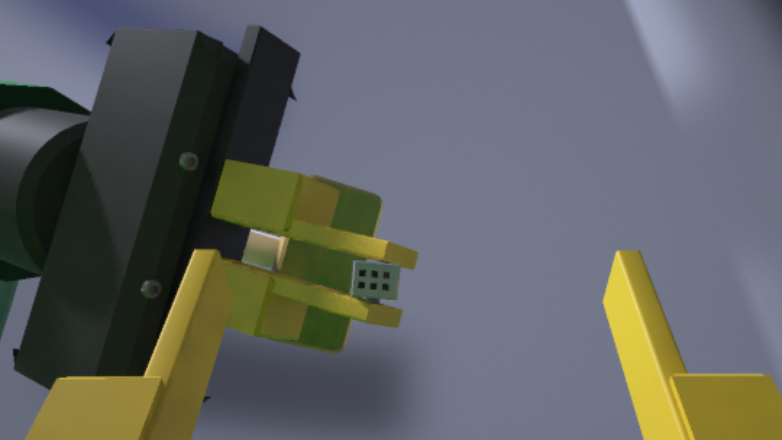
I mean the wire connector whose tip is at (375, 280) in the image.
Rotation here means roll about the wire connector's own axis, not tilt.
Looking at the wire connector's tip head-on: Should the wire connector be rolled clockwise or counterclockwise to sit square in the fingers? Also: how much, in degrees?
10° clockwise
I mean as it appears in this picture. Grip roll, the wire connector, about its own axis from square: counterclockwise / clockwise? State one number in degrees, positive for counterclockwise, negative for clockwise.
+10
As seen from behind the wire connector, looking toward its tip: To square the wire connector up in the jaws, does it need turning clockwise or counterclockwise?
Counterclockwise
